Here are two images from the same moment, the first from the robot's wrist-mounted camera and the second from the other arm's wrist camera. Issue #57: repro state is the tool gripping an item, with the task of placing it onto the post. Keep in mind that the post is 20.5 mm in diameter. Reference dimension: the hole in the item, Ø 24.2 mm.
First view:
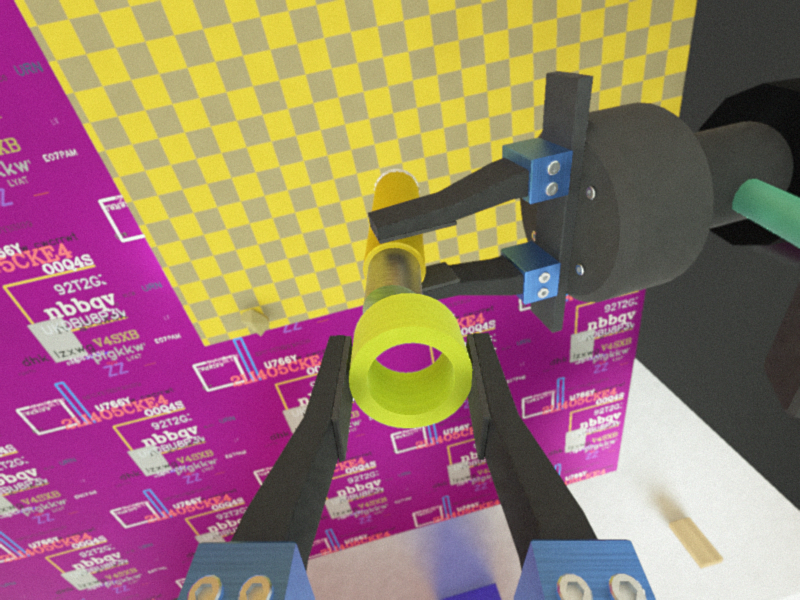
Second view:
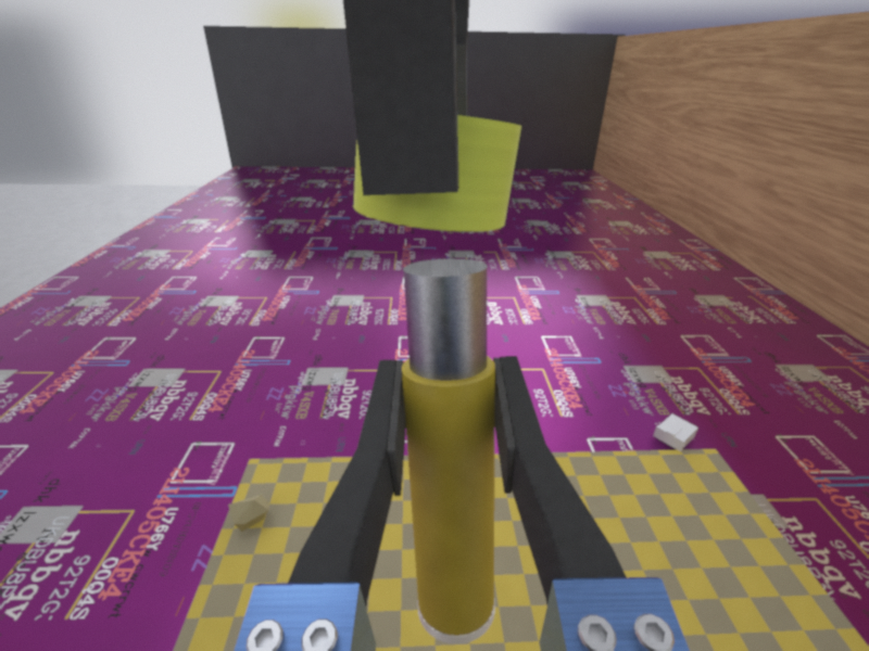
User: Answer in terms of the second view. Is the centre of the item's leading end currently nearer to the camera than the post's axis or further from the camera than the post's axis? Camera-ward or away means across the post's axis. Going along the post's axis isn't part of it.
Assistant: Nearer
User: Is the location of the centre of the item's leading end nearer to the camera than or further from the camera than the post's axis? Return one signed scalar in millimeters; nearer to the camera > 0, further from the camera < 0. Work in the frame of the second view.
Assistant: +4.4
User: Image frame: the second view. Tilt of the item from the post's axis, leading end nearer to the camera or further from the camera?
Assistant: Further
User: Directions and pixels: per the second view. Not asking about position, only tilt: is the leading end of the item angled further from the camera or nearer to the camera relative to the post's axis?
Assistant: Further
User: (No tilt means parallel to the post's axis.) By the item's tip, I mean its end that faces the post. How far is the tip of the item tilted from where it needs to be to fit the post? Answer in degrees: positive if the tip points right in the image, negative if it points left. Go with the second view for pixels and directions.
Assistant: -8.8°
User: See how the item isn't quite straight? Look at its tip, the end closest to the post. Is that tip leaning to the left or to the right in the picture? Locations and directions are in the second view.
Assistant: Left
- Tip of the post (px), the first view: (393, 310)
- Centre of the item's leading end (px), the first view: (407, 341)
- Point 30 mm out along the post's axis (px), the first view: (390, 374)
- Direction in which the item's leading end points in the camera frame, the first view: [-0.03, -0.44, 0.90]
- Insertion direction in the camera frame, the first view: [0.01, -0.57, 0.82]
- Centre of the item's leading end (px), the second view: (429, 215)
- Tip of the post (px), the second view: (445, 267)
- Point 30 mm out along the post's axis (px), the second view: (440, 134)
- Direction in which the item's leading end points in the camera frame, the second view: [-0.11, 0.92, 0.38]
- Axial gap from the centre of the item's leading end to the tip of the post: 12.9 mm
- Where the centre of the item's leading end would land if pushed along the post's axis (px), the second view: (432, 271)
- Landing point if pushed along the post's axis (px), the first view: (407, 316)
